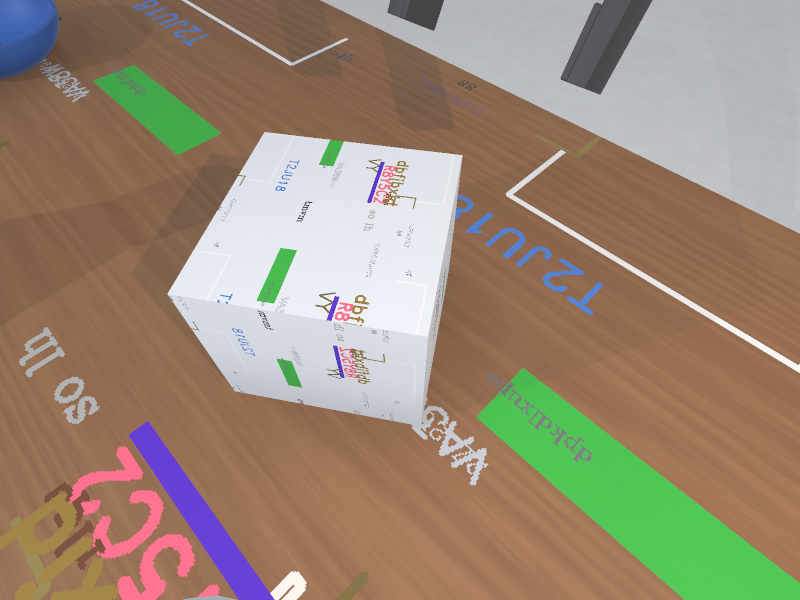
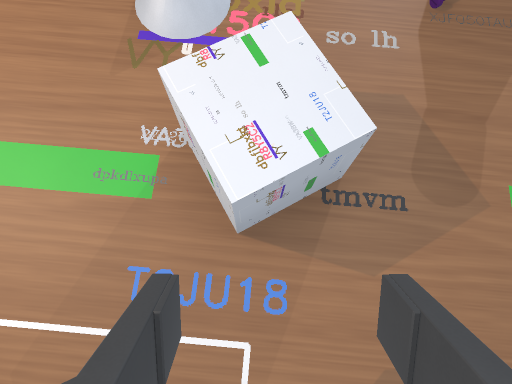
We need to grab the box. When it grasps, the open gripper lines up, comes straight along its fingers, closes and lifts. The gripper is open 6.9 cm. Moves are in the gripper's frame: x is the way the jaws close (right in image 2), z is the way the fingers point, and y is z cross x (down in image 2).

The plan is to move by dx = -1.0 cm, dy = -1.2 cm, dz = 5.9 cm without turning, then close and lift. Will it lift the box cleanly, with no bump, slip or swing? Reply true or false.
false

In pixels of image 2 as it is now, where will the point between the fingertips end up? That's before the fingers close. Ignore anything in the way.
(251, 222)

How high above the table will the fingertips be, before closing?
3.5 cm
